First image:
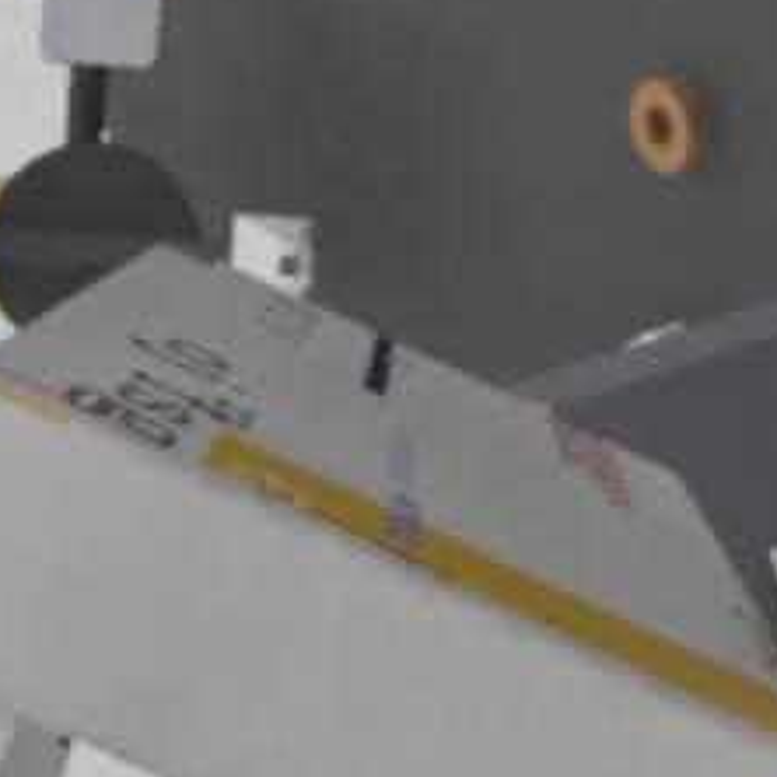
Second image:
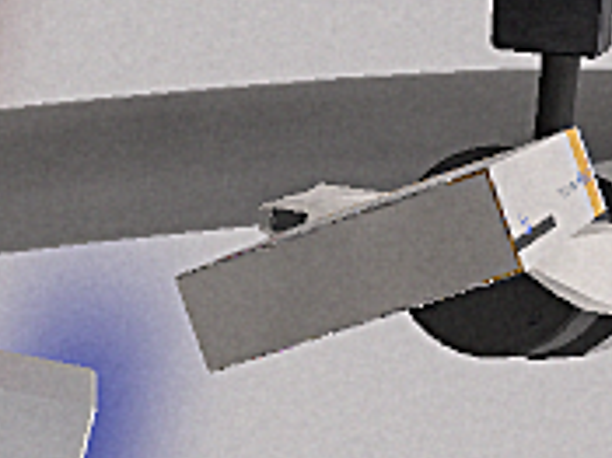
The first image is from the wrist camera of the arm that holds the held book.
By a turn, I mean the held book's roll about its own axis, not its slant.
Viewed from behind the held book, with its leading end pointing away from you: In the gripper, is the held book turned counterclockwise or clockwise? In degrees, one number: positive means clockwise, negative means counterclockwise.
26
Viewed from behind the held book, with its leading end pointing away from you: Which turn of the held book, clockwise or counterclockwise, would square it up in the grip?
counterclockwise
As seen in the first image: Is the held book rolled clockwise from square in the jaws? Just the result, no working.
yes
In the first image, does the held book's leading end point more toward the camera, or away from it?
away
